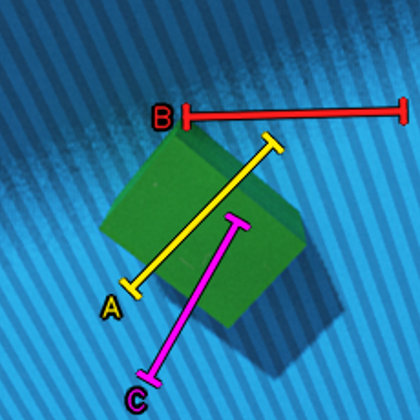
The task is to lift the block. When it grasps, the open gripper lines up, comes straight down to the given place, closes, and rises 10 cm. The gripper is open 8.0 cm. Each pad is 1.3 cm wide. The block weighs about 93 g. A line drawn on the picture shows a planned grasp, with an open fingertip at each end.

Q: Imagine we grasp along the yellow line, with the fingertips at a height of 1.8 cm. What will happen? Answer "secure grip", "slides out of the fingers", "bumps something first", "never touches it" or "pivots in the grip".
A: secure grip
